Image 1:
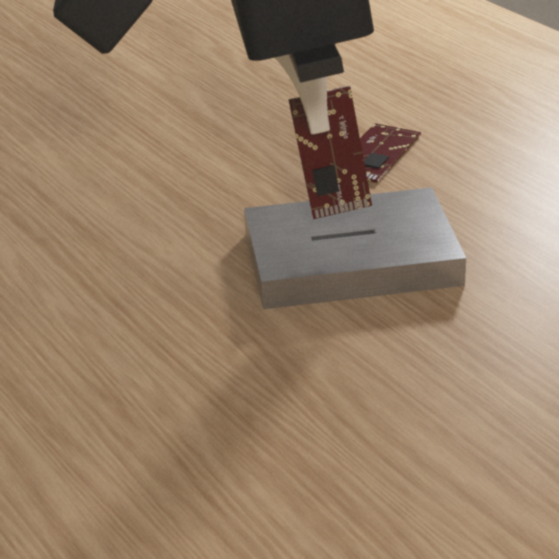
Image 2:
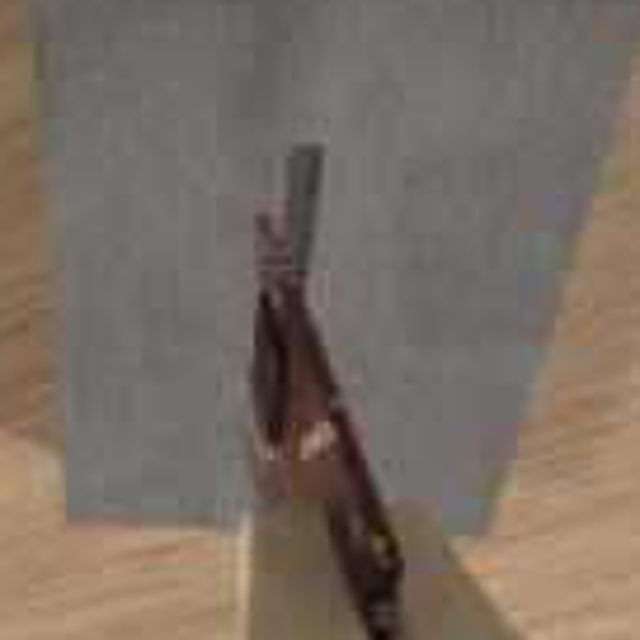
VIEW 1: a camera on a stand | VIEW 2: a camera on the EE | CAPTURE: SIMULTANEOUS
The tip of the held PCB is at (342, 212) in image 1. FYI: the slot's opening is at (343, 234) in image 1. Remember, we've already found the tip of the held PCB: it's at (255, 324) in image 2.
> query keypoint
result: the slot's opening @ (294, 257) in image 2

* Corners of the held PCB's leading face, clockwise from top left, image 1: (312, 218), (371, 204), (372, 206), (313, 219)
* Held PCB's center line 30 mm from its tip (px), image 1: (329, 144)
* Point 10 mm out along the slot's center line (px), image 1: (342, 213)
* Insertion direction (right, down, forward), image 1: [0.04, 0.83, 0.55]
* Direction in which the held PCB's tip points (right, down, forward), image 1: [0.20, 0.86, 0.47]
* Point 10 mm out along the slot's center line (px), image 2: (299, 311)
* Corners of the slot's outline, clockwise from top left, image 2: (289, 148), (323, 148), (298, 351), (269, 351)
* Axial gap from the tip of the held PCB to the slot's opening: 13.5 mm
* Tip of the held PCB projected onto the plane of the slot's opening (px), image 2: (252, 250)
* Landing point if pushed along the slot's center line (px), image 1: (343, 240)
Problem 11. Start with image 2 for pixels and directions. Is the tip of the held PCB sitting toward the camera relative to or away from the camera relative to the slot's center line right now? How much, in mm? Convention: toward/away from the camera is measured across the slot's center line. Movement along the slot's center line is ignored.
Toward, 1.5 mm
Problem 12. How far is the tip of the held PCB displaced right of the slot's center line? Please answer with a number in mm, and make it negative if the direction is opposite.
-4.6
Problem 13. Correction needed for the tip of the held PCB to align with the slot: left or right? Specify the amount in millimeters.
Right, 4.6 mm
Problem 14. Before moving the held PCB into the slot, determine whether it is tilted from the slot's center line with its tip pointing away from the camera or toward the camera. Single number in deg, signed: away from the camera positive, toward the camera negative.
+7
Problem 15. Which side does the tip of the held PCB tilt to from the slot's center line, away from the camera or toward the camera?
Away
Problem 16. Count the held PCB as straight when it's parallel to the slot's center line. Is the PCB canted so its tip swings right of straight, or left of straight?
Left
